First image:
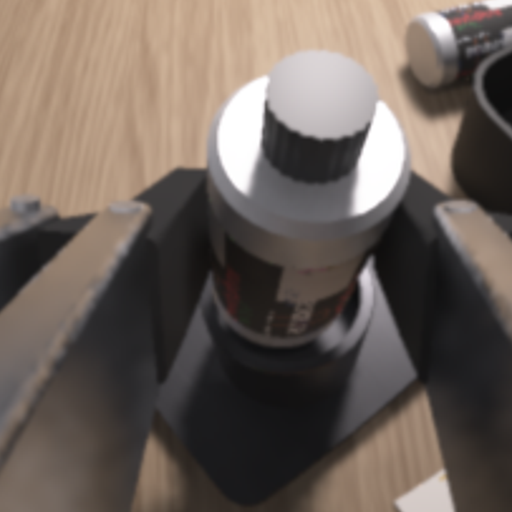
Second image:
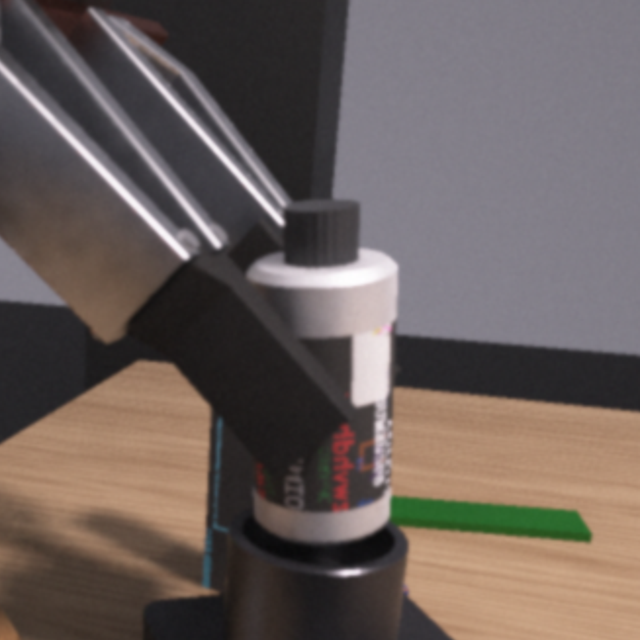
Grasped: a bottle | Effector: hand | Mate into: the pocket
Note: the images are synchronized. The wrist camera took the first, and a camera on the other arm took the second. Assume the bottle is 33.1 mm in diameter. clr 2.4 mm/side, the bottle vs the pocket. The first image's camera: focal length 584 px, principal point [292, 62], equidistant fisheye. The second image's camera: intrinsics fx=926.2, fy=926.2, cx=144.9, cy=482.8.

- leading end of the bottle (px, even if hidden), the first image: [279, 286]
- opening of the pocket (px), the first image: [287, 291]
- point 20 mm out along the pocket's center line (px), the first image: [286, 256]
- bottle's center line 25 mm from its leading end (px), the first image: [288, 244]
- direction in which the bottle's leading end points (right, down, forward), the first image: [-0.10, 0.68, 0.73]
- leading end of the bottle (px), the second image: [321, 517]
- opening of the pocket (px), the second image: [317, 532]
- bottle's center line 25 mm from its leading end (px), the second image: [321, 424]
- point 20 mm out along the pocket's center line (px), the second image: [324, 457]
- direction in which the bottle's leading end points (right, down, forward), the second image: [0.08, 0.91, 0.41]
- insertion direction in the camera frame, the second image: [-0.02, 0.93, 0.36]
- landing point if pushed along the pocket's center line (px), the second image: [319, 530]
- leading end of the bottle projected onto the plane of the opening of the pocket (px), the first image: [279, 291]

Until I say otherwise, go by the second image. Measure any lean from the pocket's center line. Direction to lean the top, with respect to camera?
Away from the camera.

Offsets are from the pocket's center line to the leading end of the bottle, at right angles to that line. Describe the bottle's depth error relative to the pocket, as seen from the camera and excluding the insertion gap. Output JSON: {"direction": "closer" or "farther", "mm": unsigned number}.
{"direction": "farther", "mm": 1.9}

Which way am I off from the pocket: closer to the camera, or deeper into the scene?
Deeper into the scene.

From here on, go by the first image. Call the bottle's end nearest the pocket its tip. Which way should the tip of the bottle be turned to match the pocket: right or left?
Right
